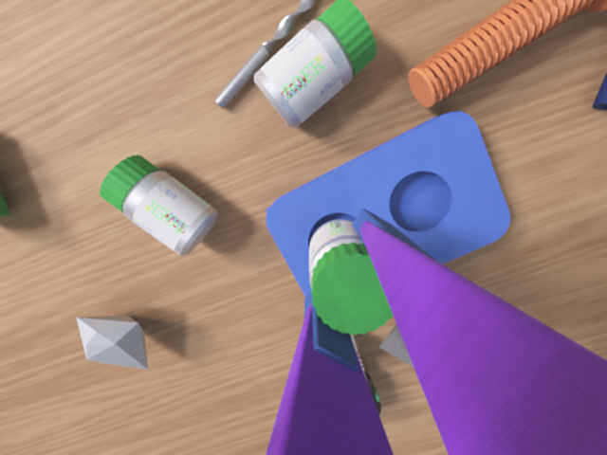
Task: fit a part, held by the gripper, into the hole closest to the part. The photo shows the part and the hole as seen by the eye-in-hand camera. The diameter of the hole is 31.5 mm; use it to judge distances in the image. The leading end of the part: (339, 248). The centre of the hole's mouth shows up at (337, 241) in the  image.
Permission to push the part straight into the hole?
Yes. It's lined up and straight, so guide it straight in.
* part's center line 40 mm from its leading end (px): (351, 283)
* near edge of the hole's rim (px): (328, 214)
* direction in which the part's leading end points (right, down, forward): [0.04, -0.22, 0.97]
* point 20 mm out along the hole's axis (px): (342, 254)
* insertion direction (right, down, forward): [0.04, -0.22, 0.97]
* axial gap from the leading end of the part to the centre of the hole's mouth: 11.3 mm
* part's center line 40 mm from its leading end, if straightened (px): (351, 283)
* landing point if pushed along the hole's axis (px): (337, 241)
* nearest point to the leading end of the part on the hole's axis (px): (340, 248)
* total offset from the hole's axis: 0.3 mm
